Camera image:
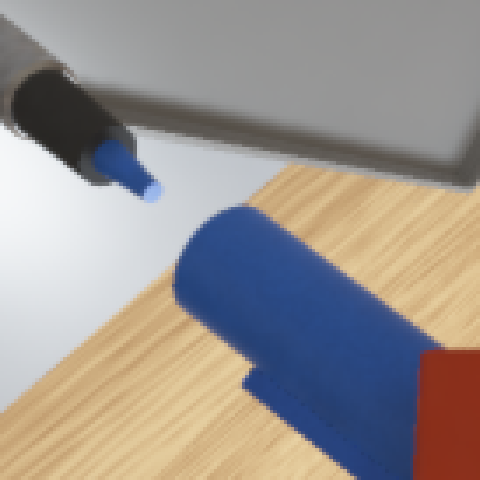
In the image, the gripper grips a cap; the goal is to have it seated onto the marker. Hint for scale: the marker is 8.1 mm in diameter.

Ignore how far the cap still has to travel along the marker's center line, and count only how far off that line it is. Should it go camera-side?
Yes.

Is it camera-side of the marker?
No.

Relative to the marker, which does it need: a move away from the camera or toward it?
toward

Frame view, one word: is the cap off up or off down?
down

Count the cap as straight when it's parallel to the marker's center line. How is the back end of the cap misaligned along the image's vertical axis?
Tilted up

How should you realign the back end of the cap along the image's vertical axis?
Tilt it down
